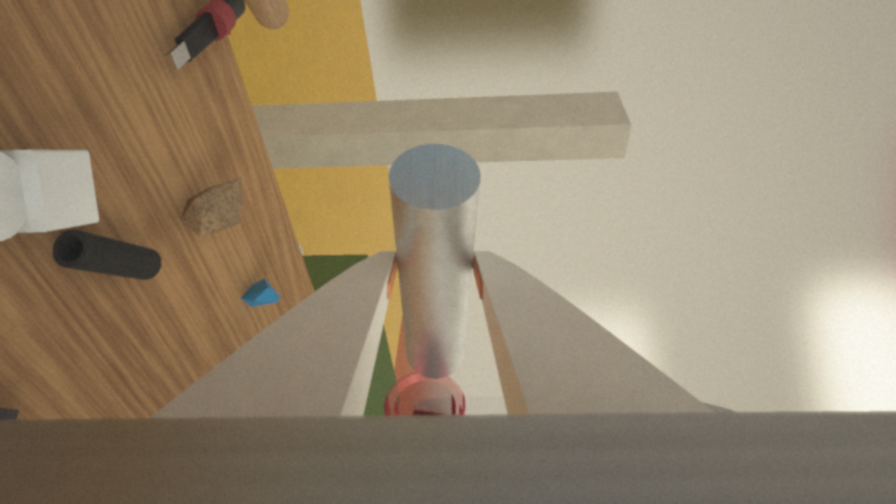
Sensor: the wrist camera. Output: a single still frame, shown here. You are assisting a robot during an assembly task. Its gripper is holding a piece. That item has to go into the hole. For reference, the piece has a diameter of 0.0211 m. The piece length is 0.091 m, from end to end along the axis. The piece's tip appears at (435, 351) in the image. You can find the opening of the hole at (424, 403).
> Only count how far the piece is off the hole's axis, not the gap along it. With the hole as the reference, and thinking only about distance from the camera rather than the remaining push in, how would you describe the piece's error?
Further from the camera than the target
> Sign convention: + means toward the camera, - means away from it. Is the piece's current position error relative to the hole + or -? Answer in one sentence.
The error is -.
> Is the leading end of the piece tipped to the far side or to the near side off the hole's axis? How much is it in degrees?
Far side, 12°
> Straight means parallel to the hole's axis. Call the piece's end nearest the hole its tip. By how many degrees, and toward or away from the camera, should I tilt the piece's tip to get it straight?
12 degrees, toward the camera.
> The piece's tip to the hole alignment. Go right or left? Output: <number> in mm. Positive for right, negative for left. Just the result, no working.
-4.5
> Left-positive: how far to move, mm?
4.5 mm
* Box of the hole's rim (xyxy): [393, 377, 455, 431]
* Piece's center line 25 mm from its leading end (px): (435, 317)
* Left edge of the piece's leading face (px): (406, 353)
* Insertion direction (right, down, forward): [0.01, 0.75, 0.67]
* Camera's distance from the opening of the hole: 18.9 cm
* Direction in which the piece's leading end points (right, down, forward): [-0.02, 0.59, 0.80]
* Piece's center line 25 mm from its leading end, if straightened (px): (433, 305)
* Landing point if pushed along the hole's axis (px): (435, 356)
